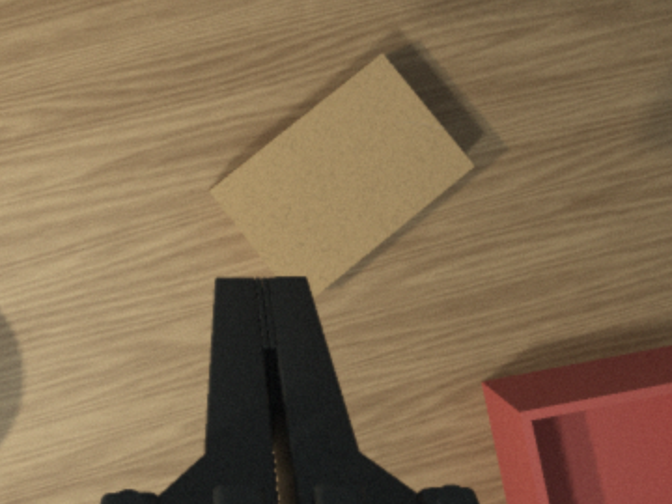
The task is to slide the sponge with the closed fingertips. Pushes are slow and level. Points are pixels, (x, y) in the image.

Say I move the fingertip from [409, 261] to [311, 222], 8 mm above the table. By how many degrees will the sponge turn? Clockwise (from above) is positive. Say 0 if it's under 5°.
31
